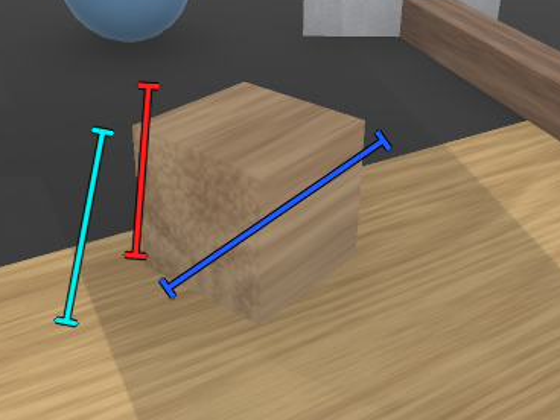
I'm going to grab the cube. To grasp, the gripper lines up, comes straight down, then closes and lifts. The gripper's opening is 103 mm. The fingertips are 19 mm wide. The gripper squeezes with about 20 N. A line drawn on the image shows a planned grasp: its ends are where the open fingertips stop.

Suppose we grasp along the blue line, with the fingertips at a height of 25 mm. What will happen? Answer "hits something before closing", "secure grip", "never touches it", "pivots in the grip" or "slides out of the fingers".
secure grip
